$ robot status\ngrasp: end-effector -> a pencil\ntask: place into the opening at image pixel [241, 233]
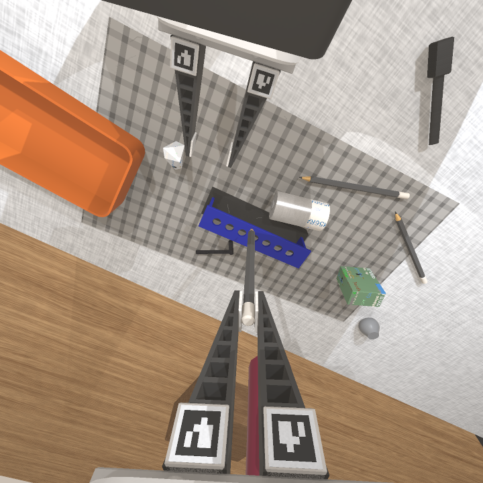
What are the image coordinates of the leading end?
(251, 228)
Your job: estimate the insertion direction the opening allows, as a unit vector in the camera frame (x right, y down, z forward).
[0.04, -0.51, 0.86]
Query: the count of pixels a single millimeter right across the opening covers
0.9
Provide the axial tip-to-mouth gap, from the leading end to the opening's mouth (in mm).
19.8 mm
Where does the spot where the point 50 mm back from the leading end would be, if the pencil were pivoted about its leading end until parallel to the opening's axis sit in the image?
(251, 257)
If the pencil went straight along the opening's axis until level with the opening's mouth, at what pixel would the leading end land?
(251, 219)
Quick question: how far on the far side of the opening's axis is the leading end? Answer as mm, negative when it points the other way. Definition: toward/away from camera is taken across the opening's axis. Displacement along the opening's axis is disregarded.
-16.6
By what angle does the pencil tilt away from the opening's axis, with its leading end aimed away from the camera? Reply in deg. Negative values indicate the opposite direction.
+6
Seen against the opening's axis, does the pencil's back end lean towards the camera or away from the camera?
Towards
